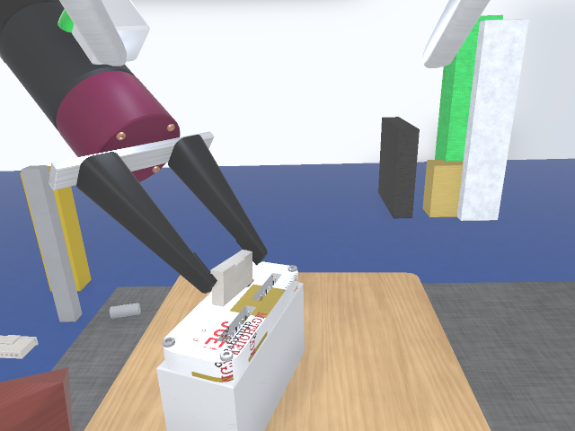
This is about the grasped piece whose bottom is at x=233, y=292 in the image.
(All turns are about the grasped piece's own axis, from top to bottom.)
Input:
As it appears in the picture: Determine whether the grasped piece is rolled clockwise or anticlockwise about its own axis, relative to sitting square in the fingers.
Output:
anticlockwise

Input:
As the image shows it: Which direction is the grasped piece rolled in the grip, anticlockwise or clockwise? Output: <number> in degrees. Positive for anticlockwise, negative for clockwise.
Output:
+18.7

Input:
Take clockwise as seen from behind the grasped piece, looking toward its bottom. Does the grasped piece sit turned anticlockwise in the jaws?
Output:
yes
